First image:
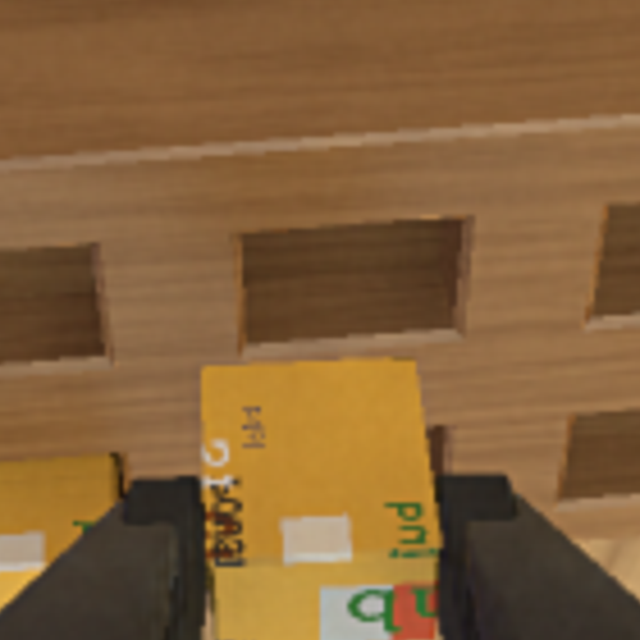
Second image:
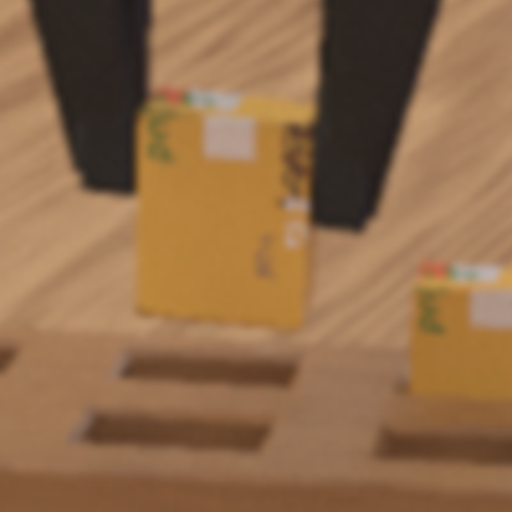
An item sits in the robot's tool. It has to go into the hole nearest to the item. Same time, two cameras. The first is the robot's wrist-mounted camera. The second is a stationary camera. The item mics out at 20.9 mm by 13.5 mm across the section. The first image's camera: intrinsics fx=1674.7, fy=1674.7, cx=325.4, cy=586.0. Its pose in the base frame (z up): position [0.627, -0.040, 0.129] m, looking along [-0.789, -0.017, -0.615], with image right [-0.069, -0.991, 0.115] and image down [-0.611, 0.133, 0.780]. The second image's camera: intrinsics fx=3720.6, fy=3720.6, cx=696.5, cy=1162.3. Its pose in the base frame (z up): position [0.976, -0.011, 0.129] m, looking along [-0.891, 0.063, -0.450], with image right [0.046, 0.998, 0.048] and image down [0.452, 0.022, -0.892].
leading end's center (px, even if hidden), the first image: (308, 406)
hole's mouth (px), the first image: (352, 289)
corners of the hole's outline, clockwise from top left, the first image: (241, 239), (465, 222), (455, 334), (247, 351)
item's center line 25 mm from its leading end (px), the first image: (324, 598)
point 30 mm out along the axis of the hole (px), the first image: (392, 500)
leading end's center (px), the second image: (224, 310)
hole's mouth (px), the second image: (174, 428)
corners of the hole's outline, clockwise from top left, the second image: (94, 407), (271, 417), (256, 450), (73, 440)
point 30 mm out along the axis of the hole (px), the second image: (170, 192)
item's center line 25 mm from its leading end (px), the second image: (232, 111)
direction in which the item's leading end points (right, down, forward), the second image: [-0.10, 0.88, 0.46]
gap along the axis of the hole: 15.2 mm
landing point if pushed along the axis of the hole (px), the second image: (225, 428)
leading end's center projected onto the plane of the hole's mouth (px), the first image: (292, 305)
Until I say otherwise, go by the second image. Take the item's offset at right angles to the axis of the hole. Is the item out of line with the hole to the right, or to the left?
right
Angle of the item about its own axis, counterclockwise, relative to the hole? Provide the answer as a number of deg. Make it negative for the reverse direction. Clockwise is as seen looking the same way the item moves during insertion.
0
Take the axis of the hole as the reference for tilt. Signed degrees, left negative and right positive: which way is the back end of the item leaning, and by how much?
+3°
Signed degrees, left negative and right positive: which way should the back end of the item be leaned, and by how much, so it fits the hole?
-3°
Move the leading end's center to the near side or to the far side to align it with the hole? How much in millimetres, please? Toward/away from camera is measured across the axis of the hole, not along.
near side, 0.7 mm
